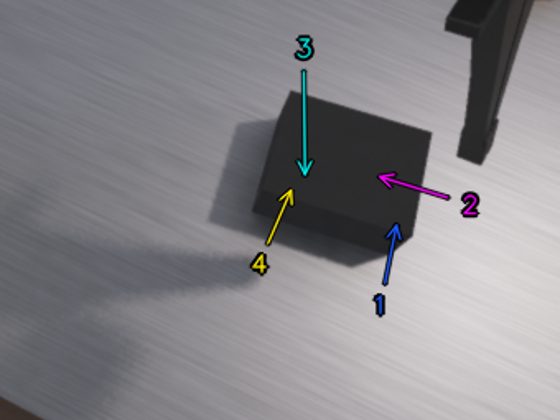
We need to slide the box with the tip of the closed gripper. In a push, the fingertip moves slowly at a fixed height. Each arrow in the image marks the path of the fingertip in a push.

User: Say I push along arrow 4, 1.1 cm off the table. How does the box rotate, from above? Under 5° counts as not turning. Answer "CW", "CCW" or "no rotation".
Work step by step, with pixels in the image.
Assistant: The push goes from (267, 243) to (291, 190).
In the image, it goes mostly up.
The center of mass is at (340, 172). Projected to the push's height, it's at (336, 177).
The push's line passes left of the center of mass.
Pushing up, left of the center of mass, turns it clockwise.
Answer: CW
